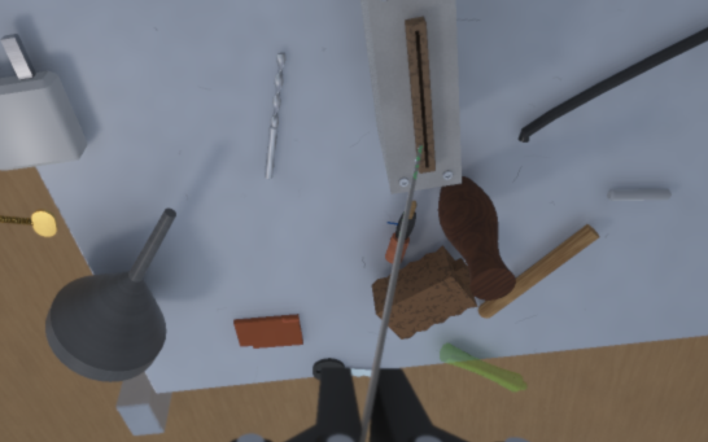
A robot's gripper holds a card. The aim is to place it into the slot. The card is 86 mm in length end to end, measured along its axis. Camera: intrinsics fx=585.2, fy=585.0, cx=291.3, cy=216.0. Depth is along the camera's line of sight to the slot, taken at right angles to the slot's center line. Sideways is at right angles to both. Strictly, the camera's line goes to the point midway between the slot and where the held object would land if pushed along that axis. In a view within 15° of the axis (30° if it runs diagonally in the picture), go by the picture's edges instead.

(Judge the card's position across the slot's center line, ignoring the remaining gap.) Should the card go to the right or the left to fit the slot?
It should go to the right.

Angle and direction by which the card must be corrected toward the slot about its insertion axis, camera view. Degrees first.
12° counterclockwise

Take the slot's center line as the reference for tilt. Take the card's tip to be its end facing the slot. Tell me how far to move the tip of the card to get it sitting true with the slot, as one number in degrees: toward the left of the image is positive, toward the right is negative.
20°

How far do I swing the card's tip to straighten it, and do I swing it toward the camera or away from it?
11°, away from the camera

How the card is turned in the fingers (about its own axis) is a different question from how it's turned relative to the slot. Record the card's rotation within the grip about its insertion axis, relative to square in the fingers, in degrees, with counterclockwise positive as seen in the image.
+2°
